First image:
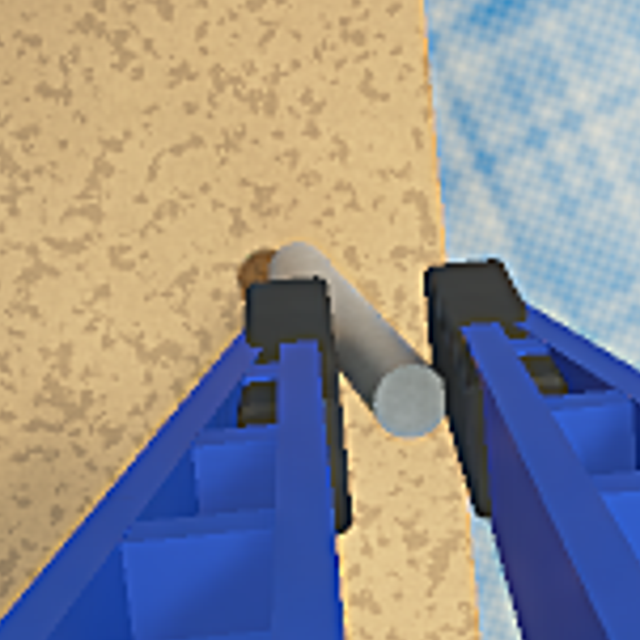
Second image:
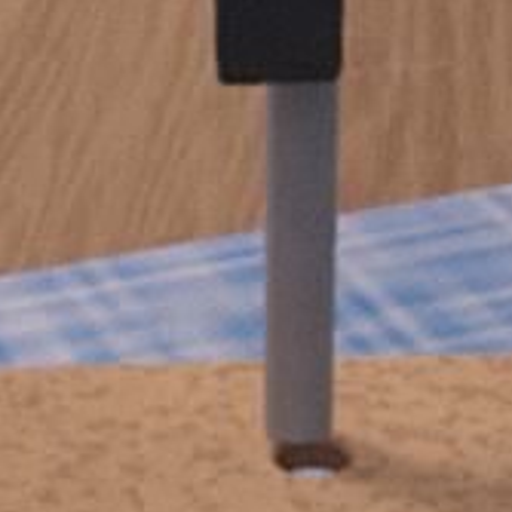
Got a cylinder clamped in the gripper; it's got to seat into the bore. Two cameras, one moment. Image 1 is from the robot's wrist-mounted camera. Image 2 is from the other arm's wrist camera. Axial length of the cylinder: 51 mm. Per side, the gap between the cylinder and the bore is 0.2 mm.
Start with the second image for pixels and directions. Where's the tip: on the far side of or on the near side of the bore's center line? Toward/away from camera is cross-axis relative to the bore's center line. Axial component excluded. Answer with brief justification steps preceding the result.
The second image: tip at [297, 431], bore at [313, 455]
The first image: tip at [297, 270], bore at [267, 282]
Let g be the gap along the axis, d the offset away from the second image's camera, and s the offset to the right in the second image
s ≈ -1.3 mm
In the second image it looks 2.1 mm out along the axis: 0.88 g + 0.48 d = 2.1
In the first image it looks 3.1 mm across the axis (right is positive): 1.0 d + 0.07 s = 3.1
Solving: g = 0.6 mm, d = 3.2 mm
So: far side
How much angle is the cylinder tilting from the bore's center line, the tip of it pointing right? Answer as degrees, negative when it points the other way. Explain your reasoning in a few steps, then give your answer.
Tip at [297, 431]
20 mm back along its center line: [300, 208]
If it were straight, that would be at [302, 221]
The difference has a component of 1.9 px left
At about 12.07 px/mm, that's 1.9 / 12.07 = 0.2 mm
Its tail end leans asin(0.2 / 20) = 1° that way, so its tip points right
So: 1
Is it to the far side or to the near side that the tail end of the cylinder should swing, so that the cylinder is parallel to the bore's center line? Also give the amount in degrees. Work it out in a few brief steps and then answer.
Tip at [297, 431]
20 mm back along its center line: [300, 208]
If it were straight, that would be at [302, 221]
The difference has a component of 16.1 px to the far side
At about 4.81 px/mm, that's 16.1 / 4.81 = 3.3 mm
Its tail end leans asin(3.3 / 20) = 9° that way, so its tip points to the near side
So: 9° to the near side
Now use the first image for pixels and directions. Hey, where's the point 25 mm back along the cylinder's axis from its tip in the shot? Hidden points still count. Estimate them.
[345, 325]
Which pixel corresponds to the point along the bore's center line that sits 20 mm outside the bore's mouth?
[266, 331]
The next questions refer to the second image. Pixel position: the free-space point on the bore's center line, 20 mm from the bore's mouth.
[318, 244]
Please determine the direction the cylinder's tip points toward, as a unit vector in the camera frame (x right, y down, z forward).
[0.07, 0.91, 0.40]
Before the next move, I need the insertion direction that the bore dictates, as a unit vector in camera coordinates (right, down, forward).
[0.09, 0.83, 0.54]
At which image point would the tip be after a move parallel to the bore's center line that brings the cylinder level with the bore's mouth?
[297, 438]
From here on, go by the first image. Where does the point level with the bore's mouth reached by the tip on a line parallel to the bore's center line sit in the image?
[297, 268]
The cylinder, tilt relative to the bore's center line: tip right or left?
left
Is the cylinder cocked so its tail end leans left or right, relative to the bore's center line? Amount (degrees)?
10° right
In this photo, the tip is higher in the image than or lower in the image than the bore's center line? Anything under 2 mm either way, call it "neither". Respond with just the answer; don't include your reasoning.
neither
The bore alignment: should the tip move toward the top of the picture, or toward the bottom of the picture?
down
